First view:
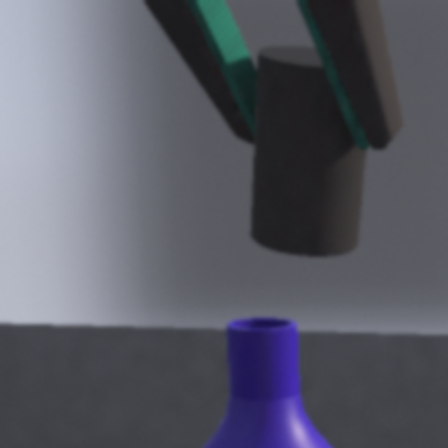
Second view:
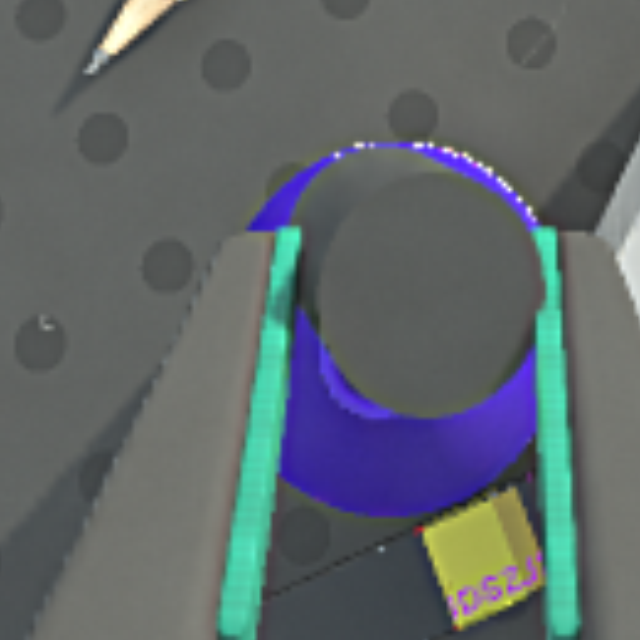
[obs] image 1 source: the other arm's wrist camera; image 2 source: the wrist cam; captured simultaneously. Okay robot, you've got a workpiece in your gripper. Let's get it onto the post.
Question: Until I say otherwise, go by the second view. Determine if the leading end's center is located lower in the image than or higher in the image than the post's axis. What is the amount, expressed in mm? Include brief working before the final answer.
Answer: Leading end at (381, 246), post at (379, 355)
Gap along the axis ≈ 12.9 mm
Pushed straight on, it lands at (386, 241)
Its miss has a component of 114.9 px toward the top of the picture
Scale that way ≈ 10.58 px/mm
Offset = 114.9 / 10.58 = 10.9 mm
Answer: 10.9 mm higher
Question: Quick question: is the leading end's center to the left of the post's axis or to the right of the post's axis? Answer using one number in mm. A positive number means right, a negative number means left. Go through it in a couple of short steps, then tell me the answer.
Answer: Leading end at (381, 246), post at (379, 355)
Gap along the axis ≈ 12.9 mm
Pushed straight on, it lands at (386, 241)
Its miss has a component of 5.4 px right
Scale that way ≈ 9.86 px/mm
Offset = 5.4 / 9.86 = 0.5 mm
Answer: 0.5
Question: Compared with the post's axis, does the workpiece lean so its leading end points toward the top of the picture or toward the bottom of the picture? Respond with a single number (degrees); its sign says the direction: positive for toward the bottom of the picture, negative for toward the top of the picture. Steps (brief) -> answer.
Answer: Leading end at (381, 246)
30 mm back along its center line: (432, 293)
If it were straight, that would be at (366, 263)
The difference has a component of 29.9 px toward the bottom of the picture
At about 13.17 px/mm, that's 29.9 / 13.17 = 2.3 mm
Its back end leans asin(2.3 / 30) = 4° that way, so its leading end points toward the top of the picture
Answer: -4
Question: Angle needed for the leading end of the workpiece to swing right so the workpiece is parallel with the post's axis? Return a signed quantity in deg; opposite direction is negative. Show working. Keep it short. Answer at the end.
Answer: Leading end at (381, 246)
30 mm back along its center line: (432, 293)
If it were straight, that would be at (366, 263)
The difference has a component of 66.4 px right
At about 12.32 px/mm, that's 66.4 / 12.32 = 5.4 mm
Its back end leans asin(5.4 / 30) = 10° that way, so its leading end points left
Answer: 10
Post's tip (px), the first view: (261, 323)
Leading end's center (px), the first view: (304, 240)
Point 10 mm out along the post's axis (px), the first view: (259, 263)
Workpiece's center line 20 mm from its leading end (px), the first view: (312, 121)
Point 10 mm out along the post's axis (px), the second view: (374, 366)
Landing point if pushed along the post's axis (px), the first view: (306, 314)
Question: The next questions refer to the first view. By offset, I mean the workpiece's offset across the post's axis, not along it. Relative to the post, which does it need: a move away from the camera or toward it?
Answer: toward
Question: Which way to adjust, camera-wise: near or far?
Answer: Near.
